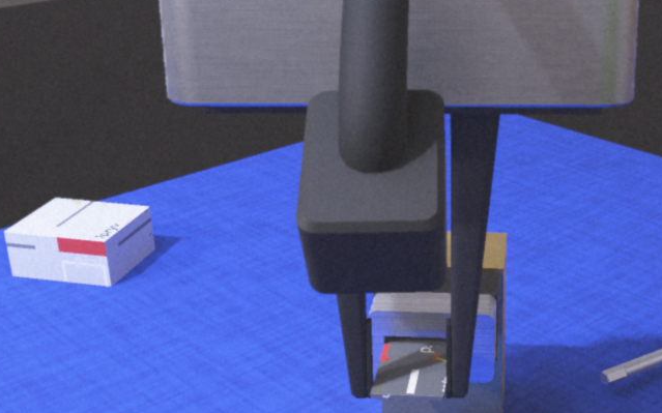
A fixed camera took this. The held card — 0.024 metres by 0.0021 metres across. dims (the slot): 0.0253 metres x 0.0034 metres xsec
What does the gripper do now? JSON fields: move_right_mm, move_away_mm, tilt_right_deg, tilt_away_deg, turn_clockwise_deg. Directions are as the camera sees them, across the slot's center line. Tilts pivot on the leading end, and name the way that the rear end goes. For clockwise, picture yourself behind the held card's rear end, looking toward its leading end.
{"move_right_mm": -0.3, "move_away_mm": 0.4, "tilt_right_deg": 0, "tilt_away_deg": 0, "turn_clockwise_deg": 0}

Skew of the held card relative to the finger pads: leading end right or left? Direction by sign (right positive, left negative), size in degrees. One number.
5

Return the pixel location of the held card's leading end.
[418, 347]

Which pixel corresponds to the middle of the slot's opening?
[418, 341]

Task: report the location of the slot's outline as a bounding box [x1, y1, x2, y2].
[383, 335, 454, 346]

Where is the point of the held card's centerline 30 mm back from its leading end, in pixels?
[407, 394]

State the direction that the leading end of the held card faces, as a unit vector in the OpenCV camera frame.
[0.06, -0.40, 0.91]

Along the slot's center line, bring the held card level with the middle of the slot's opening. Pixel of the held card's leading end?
[420, 340]
